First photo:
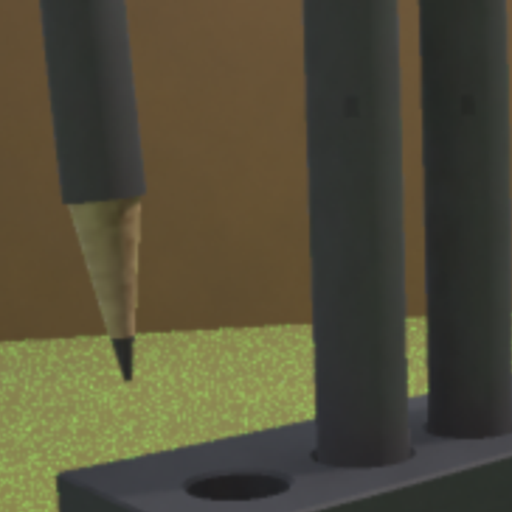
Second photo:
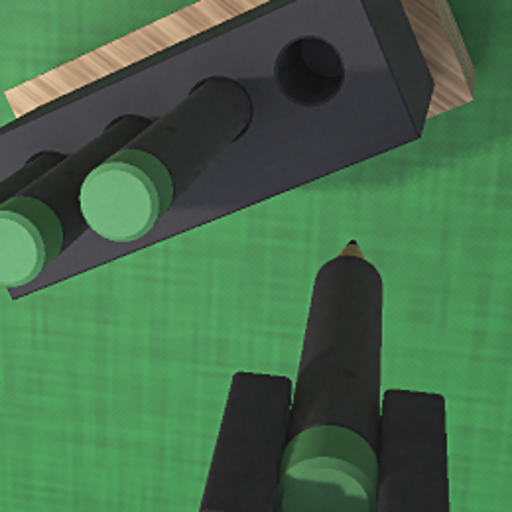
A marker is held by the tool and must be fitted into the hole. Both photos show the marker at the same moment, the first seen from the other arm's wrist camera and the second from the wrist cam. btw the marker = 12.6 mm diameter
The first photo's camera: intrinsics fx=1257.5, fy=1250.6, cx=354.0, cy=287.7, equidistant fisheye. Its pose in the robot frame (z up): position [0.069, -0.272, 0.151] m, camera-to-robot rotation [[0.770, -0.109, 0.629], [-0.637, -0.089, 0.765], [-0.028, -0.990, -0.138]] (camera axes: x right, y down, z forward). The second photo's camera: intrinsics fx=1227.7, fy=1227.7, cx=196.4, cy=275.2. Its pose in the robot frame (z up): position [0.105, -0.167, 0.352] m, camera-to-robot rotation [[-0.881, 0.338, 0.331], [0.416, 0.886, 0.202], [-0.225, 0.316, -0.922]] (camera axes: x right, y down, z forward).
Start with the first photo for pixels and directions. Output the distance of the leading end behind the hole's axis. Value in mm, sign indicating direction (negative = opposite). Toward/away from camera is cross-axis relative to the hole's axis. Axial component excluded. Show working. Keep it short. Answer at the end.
The first photo: leading end at x=128, y=380, hole at x=238, y=484
The second photo: leading end at x=353, y=242, hole at x=309, y=71
Let g be the gap along the axis, d the offset away from the first photo's camera, and s the offset to the right in the first photo
s ≈ -14.2 mm
In the first photo it looks 16.2 mm out along the axis: 0.96 g + 0.29 d + 0.01 s = 16.2
In the second photo it looks 20.0 mm out along the axis: 0.21 g + 0.82 d + 0.54 s = 20.0
Solving: g = 7.4 mm, d = 31.8 mm
=> 31.8
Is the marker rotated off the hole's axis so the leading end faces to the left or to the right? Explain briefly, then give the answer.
Leading end at x=128, y=380
50 mm back along its center line: x=87, y=47
If it were straight, that would be at x=113, y=45
The difference has a component of 26.0 px to the left
At about 6.81 px/mm, that's 26.0 / 6.81 = 3.8 mm
Its back end leans asin(3.8 / 50) = 4° that way, so its leading end points to the right
=> Right
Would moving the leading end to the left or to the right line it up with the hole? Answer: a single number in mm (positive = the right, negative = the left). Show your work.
Leading end at x=128, y=380, hole at x=238, y=484
Gap along the axis ≈ 7.5 mm
Pushed straight in, it lands at x=131, y=429
Its miss has a component of 102.3 px to the left
Scale that way ≈ 7.19 px/mm
Offset = 102.3 / 7.19 = 14.2 mm
=> 14.2
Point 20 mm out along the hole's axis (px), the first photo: x=230, y=329
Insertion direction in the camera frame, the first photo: [0.03, 0.99, 0.14]
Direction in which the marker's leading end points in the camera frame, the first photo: [0.10, 0.98, 0.15]
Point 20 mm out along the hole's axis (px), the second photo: x=294, y=88
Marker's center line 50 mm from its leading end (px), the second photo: x=343, y=333
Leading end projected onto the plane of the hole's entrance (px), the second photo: x=356, y=232
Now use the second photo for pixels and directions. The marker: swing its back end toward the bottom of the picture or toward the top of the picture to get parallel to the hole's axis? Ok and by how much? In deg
0 degrees
